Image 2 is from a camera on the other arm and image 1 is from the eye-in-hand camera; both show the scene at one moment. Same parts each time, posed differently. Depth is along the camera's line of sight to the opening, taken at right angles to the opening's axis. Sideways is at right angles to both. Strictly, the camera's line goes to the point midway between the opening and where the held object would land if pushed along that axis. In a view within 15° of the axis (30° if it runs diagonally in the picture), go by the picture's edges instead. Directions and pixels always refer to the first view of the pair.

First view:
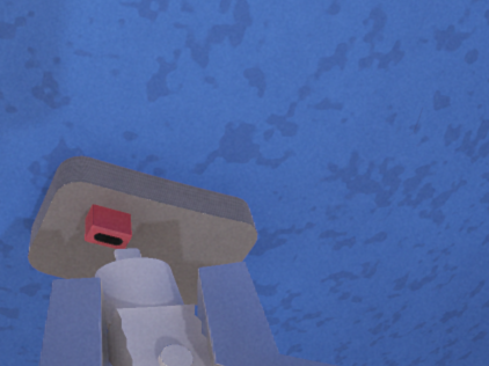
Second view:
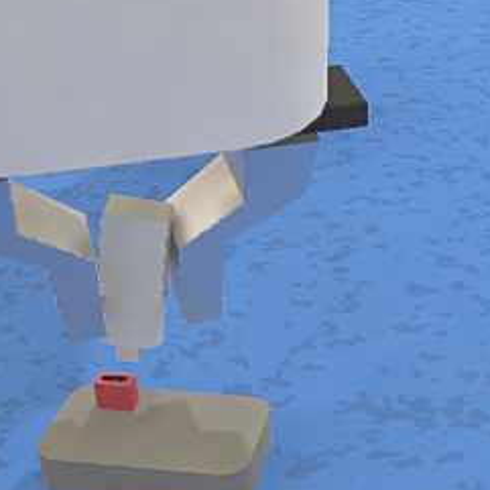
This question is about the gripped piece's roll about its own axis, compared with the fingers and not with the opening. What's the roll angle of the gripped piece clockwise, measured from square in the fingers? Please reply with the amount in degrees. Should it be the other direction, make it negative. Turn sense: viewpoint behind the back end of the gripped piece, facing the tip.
17

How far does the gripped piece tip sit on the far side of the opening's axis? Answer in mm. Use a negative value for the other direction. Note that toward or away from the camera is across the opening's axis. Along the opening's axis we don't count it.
-0.6

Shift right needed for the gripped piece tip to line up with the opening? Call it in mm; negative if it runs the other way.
-3.9

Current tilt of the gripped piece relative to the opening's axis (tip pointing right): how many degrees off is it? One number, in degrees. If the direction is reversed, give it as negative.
-10

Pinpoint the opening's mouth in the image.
(108, 239)

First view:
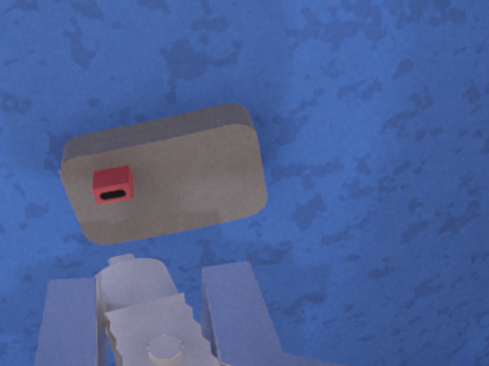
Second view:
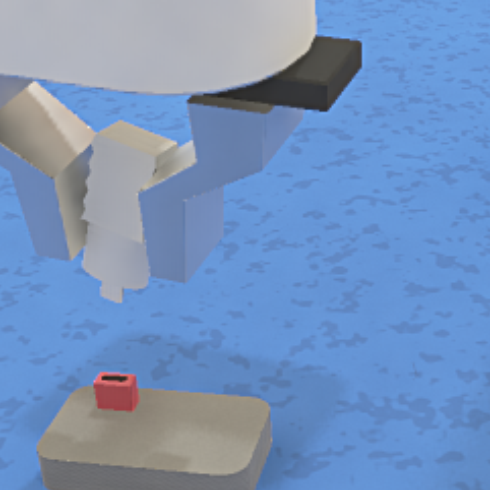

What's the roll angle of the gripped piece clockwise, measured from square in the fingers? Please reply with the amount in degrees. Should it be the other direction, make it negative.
0

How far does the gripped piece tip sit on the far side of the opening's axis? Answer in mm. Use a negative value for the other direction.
-0.5

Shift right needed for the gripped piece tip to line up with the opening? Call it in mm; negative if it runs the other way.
-2.1

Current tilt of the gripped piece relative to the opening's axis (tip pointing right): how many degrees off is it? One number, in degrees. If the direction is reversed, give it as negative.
-15

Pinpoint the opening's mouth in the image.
(112, 194)

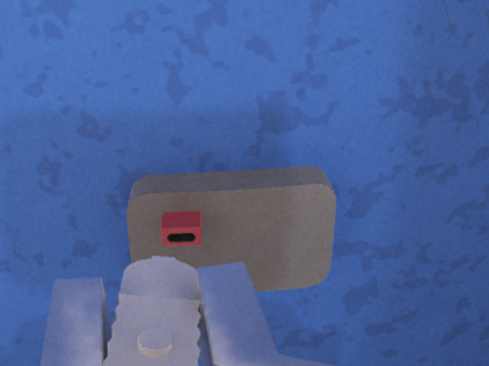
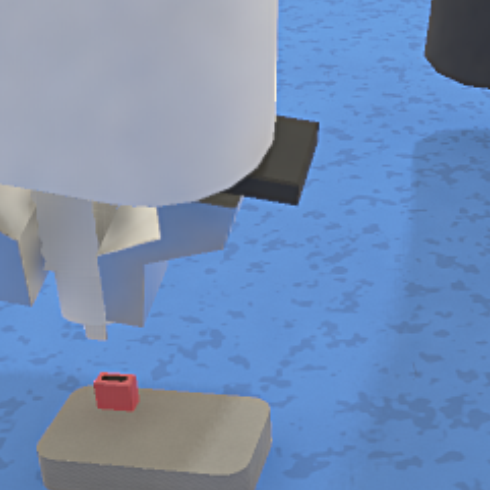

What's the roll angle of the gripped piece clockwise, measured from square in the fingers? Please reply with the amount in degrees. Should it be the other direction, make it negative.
8

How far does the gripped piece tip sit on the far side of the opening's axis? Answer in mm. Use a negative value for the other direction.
-0.9

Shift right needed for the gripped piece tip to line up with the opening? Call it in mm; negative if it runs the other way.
3.6

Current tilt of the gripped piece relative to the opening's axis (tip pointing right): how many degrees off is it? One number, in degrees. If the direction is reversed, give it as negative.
0

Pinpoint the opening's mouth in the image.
(181, 237)

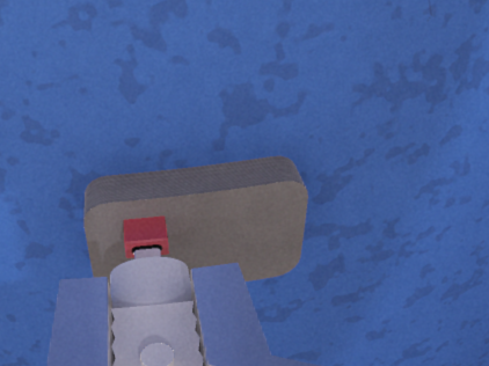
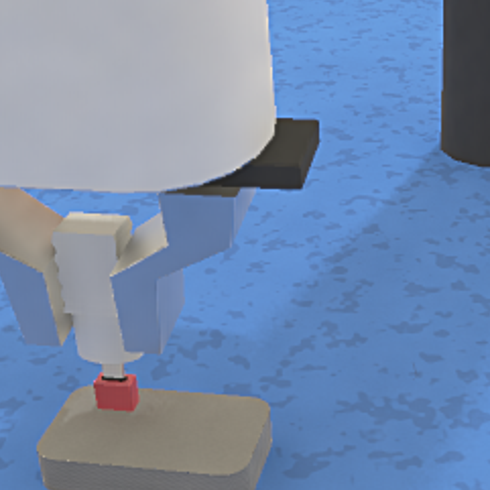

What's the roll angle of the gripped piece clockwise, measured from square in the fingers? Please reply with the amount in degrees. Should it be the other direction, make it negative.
0

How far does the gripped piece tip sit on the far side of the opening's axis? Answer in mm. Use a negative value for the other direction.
0.0

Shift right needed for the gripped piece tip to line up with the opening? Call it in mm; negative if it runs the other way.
0.0

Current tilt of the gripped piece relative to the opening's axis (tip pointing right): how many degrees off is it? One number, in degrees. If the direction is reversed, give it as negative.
0

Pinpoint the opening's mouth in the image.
(146, 249)

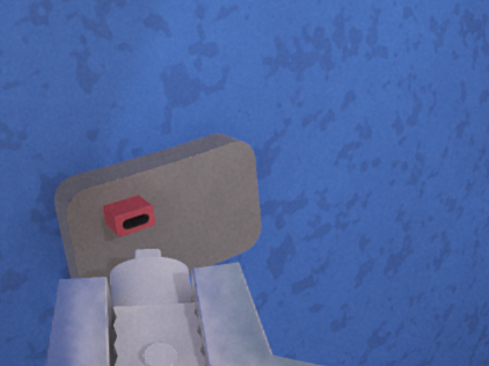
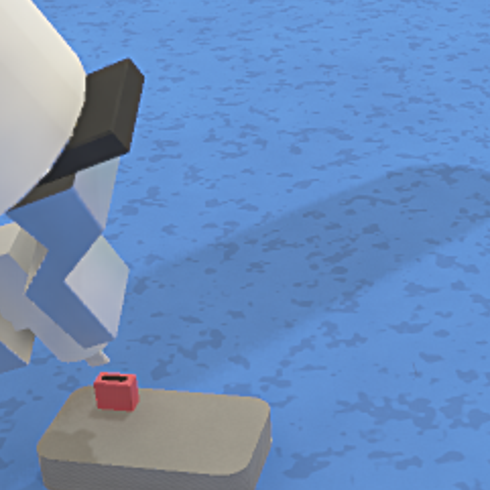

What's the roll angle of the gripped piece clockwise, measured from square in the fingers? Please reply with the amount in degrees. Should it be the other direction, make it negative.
4

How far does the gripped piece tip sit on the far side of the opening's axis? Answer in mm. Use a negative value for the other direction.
3.1

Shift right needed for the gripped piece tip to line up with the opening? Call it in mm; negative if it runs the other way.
3.4

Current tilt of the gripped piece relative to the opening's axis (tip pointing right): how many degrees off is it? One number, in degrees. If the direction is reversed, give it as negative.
28

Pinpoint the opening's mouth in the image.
(136, 221)
